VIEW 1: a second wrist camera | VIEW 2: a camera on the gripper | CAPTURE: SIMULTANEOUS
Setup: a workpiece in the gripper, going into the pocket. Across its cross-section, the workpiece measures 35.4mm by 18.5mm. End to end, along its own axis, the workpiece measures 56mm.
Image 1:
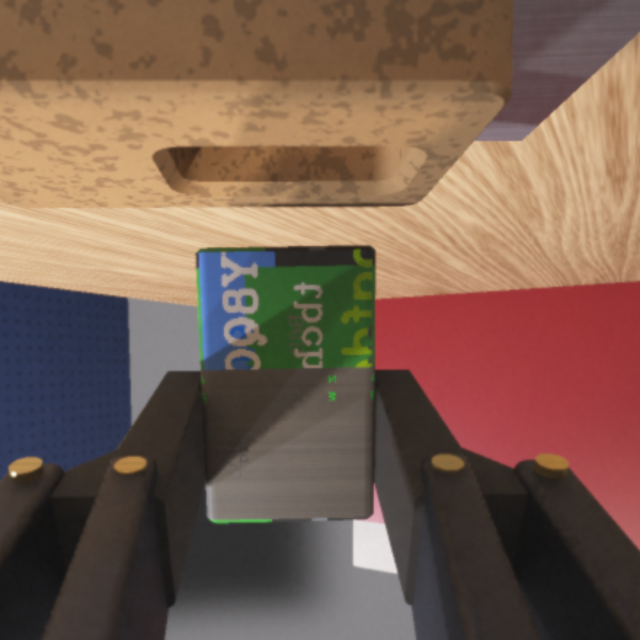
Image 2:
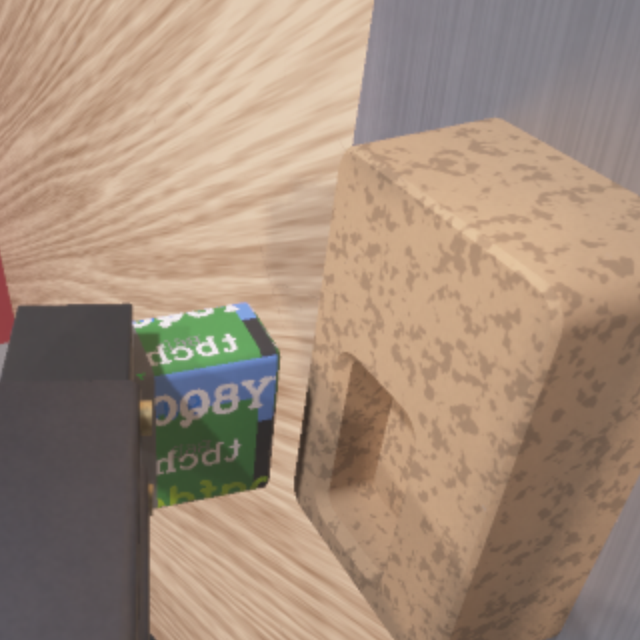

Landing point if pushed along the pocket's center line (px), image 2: (292, 388)
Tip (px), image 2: (259, 396)
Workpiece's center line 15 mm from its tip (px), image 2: (186, 410)
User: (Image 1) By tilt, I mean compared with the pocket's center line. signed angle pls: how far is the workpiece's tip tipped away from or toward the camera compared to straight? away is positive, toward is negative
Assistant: -6.5°
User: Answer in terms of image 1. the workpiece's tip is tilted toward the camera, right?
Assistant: yes
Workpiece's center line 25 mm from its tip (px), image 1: (287, 369)
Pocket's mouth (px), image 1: (289, 174)
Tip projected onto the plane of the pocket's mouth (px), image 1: (285, 213)
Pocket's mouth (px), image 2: (359, 471)
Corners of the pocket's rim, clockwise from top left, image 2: (343, 355), (411, 429), (373, 580), (318, 504)
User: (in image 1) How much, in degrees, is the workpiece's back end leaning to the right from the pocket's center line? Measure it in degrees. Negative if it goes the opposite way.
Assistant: 0.5
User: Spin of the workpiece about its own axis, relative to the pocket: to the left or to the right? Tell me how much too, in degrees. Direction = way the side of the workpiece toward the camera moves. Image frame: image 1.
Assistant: 1.0° left
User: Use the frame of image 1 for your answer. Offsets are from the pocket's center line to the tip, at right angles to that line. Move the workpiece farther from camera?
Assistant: No
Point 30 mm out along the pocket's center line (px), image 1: (290, 358)
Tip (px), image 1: (285, 249)
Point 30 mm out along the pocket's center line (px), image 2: (204, 514)
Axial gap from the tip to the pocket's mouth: 7.3 mm
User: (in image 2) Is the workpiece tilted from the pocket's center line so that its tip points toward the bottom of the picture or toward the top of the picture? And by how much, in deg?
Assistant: 4.3° down
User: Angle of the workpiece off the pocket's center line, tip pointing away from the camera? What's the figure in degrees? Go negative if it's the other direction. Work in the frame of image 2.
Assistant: -5.0
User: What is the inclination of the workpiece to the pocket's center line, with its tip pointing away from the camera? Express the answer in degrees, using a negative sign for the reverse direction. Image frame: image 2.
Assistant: -5.0
